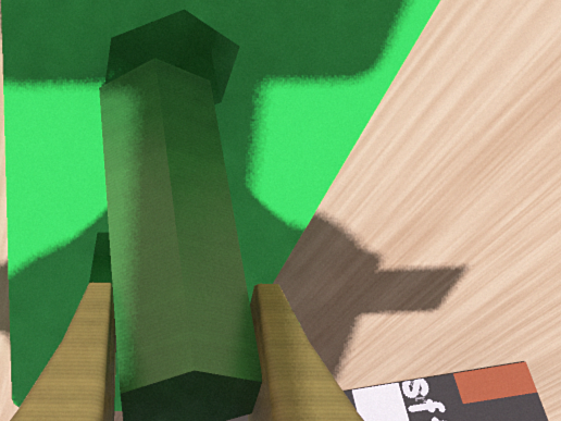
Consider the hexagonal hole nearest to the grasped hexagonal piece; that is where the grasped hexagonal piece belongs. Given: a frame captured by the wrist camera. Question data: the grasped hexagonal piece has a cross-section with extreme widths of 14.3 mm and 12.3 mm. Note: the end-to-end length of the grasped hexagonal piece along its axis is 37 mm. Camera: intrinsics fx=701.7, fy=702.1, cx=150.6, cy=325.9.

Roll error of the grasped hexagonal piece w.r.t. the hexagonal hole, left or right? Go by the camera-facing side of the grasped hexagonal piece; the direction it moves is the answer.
Left
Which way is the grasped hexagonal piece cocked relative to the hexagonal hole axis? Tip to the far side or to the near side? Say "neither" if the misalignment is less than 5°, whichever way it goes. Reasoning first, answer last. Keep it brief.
Tip at x=154, y=108
30 mm back along its center line: x=182, y=338
If it were straight, that would be at x=186, y=340
The difference has a component of 2.8 px to the near side
At about 4.65 px/mm, that's 2.8 / 4.65 = 0.6 mm
Its tail end leans asin(0.6 / 30) = 1° that way, so its tip points to the far side
Answer: neither
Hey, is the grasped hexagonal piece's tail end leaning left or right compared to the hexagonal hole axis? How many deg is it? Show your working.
Tip at x=154, y=108
30 mm back along its center line: x=182, y=338
If it were straight, that would be at x=186, y=340
The difference has a component of 4.0 px left
At about 10.54 px/mm, that's 4.0 / 10.54 = 0.4 mm
Its tail end leans asin(0.4 / 30) = 1° that way, so its tip points right
Answer: Left, 1°
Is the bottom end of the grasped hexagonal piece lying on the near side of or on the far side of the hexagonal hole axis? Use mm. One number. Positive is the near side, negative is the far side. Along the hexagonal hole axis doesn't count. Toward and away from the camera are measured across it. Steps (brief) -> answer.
Tip at x=154, y=108, hexagonal hole at x=169, y=72
Gap along the axis ≈ 2.8 mm
Pushed straight in, it lands at x=152, y=91
Its miss has a component of 15.8 px to the far side
Scale that way ≈ 6.65 px/mm
Offset = 15.8 / 6.65 = 2.4 mm
Answer: -2.4
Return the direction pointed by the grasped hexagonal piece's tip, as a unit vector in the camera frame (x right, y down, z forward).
[-0.08, -0.87, 0.48]
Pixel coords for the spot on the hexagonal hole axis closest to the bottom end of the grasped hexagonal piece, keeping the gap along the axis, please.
x=172, y=89
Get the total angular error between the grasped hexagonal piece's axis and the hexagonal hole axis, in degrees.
1°
